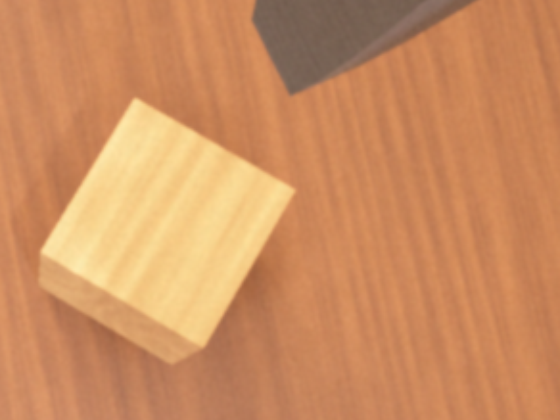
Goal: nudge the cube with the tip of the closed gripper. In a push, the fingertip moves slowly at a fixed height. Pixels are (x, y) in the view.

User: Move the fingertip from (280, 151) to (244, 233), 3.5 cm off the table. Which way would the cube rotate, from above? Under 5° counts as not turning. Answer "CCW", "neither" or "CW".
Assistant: CW
